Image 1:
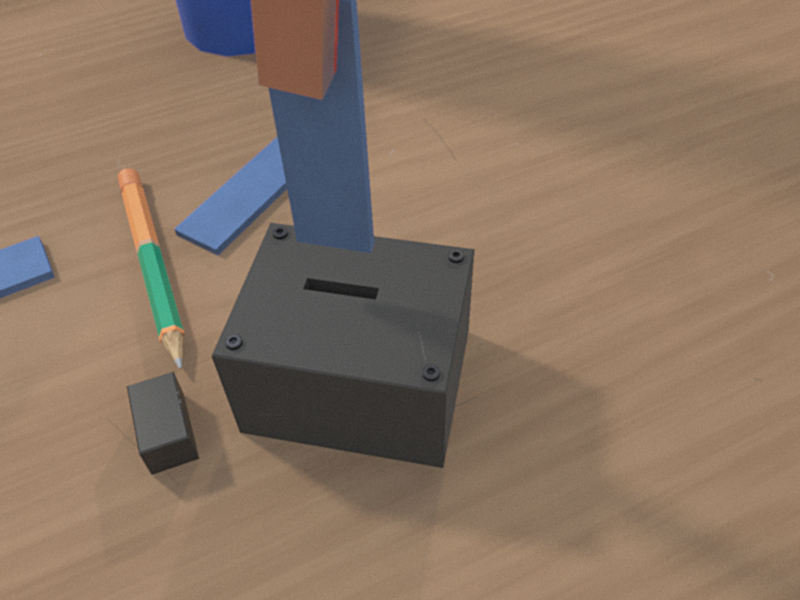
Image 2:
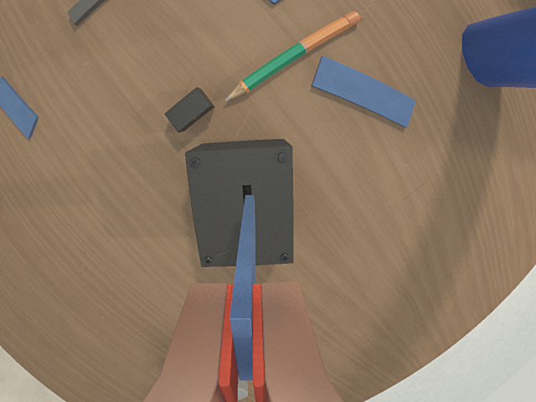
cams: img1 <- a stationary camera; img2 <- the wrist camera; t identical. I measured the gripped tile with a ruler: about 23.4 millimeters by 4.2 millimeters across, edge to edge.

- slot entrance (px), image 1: [340, 288]
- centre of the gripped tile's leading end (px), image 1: [335, 243]
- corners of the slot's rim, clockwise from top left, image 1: [306, 277], [379, 288], [375, 299], [302, 289]
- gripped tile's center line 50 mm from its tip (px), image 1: [317, 106]
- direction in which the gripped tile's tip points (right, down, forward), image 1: [0.03, 0.64, 0.77]
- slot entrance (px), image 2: [248, 205]
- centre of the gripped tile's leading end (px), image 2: [250, 217]
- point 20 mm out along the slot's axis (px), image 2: [246, 219]
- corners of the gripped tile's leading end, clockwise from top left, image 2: [245, 195], [254, 194], [255, 239], [247, 239]
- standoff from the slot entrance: 19.1 mm
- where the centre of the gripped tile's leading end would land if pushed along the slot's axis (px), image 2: [251, 204]
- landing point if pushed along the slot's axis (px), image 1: [340, 283]
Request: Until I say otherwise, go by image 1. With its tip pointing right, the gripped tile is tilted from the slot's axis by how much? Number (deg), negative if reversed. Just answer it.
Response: 0.0
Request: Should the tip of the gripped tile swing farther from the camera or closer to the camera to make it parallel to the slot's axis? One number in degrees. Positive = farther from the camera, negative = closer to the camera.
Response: 0.0
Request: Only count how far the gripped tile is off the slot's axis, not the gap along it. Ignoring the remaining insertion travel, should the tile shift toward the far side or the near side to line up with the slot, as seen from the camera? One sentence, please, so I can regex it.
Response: It should shift toward the near side.
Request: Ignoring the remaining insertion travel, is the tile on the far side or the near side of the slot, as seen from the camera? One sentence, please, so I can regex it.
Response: It is on the far side.
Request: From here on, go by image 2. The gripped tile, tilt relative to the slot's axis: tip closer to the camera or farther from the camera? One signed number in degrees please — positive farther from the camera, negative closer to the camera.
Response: 0.0
